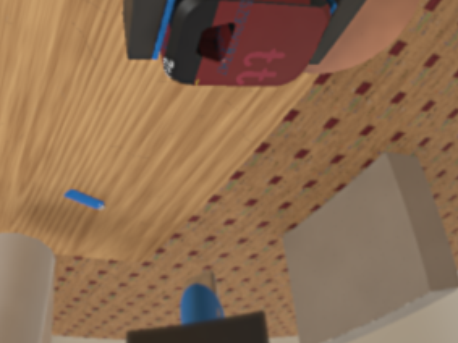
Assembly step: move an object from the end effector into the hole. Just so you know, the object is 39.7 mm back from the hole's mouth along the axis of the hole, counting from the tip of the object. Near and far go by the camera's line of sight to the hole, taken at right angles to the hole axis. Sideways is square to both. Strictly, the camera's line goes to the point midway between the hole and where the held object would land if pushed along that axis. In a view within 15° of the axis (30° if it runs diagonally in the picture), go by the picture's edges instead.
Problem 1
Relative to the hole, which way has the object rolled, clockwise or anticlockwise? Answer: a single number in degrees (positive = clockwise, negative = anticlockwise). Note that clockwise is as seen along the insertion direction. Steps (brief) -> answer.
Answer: Across its tip, its midline runs from x=187, y=290 to x=214, y=285
Matched to the hole, that would run from x=187, y=286 to x=213, y=288
So it's rolled about 22° anticlockwise
So: -22
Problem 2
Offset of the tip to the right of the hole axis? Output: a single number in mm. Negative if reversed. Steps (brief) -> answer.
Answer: Tip at x=200, y=287, hole at x=215, y=43
Gap along the axis ≈ 39.7 mm
Pushed straight in, it lands at x=166, y=76
Its miss has a component of 54.9 px to the left
Scale that way ≈ 5.5 px/mm
Offset = 54.9 / 5.5 = 10.0 mm
So: -10.0
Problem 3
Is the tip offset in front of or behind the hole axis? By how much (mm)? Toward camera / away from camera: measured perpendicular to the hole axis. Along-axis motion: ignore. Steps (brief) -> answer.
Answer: Tip at x=200, y=287, hole at x=215, y=43
Gap along the axis ≈ 39.7 mm
Pushed straight in, it lands at x=166, y=76
Its miss has a component of 19.3 px away from the viewer
Scale that way ≈ 3.79 px/mm
Offset = 19.3 / 3.79 = 5.1 mm
So: 5.1 mm behind
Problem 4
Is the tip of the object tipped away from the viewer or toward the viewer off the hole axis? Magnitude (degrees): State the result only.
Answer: 26 degrees away
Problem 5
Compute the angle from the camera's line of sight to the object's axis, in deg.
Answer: 48
